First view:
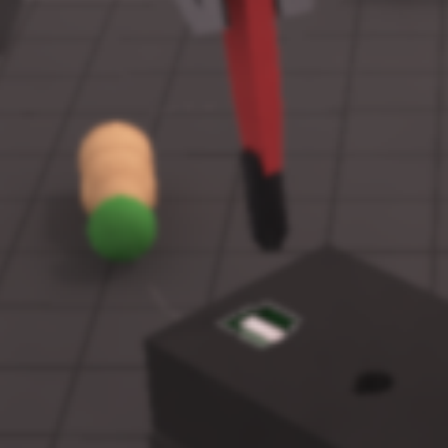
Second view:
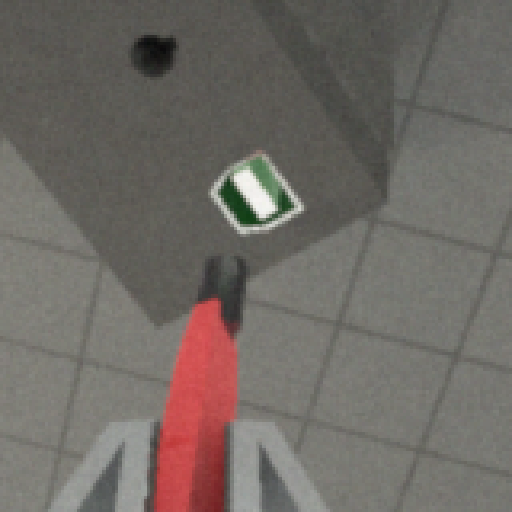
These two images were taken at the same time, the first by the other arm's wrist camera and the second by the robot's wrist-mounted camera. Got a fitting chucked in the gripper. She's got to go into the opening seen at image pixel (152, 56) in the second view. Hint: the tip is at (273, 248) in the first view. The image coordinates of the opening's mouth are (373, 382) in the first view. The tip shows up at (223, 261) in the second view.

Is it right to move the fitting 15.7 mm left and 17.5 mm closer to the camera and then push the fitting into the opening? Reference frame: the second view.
No. Swing the fitting's rear end 3° left, pivoting on its tip. Turn it 11° counterclockwise, as seen from its rear end. Then make that move, and slide it straight in.

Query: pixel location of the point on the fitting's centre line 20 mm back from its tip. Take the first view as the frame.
(258, 113)

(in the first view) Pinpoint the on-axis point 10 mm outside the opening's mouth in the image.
(371, 315)

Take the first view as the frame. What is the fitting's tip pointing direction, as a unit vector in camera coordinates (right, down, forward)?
[0.10, 0.89, 0.45]

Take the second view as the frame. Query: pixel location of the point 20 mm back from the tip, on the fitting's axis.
(209, 359)

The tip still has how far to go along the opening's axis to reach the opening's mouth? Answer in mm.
8.9 mm

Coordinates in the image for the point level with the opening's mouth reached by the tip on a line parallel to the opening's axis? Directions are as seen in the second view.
(232, 226)

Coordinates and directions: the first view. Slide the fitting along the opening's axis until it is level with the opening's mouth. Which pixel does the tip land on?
(277, 305)
